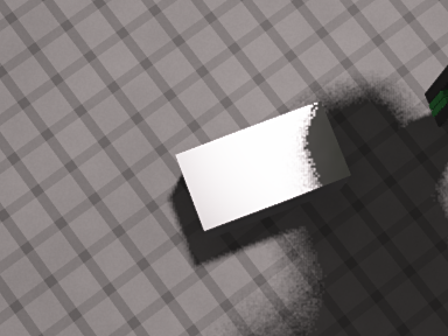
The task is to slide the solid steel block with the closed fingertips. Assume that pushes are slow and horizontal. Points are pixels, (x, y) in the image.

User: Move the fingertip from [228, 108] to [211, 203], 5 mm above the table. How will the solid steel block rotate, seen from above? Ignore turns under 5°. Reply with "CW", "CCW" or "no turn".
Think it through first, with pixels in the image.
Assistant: In the image, it goes mostly down.
The center of mass is at [262, 173].
The push's line passes left of the center of mass.
Pushing down, left of the center of mass, turns it counterclockwise.
Answer: CCW
